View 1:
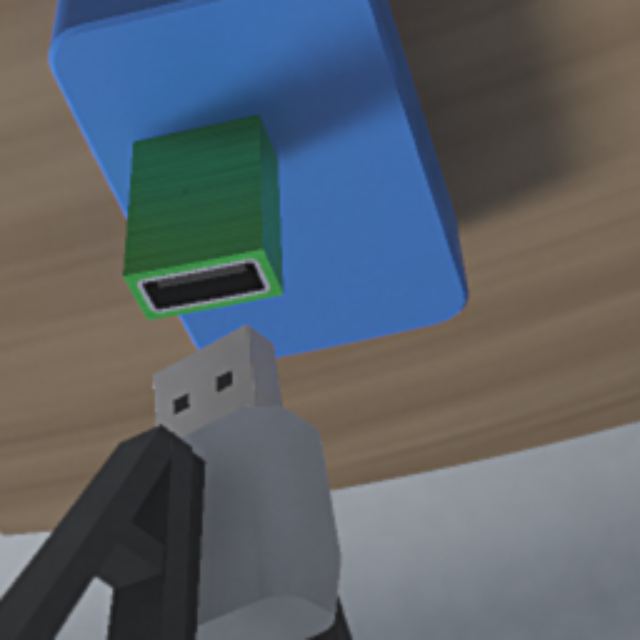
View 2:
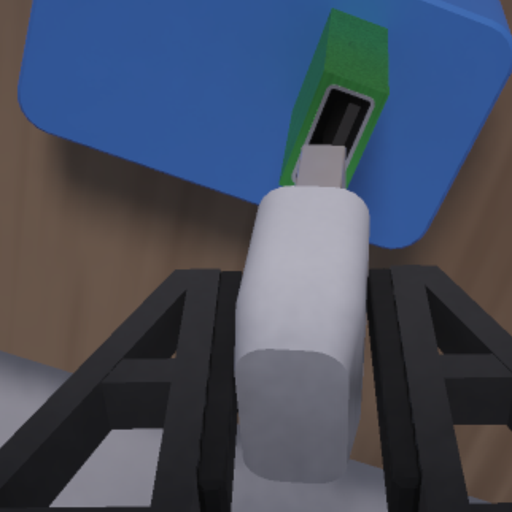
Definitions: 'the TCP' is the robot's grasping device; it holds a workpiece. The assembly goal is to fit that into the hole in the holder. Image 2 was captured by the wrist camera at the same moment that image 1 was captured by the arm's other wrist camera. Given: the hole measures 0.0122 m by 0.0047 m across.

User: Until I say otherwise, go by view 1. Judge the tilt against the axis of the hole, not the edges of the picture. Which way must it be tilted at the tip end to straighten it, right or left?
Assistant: right

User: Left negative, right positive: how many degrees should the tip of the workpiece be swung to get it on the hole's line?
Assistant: 4°

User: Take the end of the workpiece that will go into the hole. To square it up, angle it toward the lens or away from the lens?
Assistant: Toward the lens

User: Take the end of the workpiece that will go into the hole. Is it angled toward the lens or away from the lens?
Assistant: Away from the lens

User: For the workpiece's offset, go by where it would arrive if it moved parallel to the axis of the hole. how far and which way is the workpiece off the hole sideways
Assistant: 1.0 mm right

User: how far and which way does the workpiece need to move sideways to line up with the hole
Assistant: 1.0 mm left

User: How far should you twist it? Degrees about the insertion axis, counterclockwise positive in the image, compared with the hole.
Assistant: -21

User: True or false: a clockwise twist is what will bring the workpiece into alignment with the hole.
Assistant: True
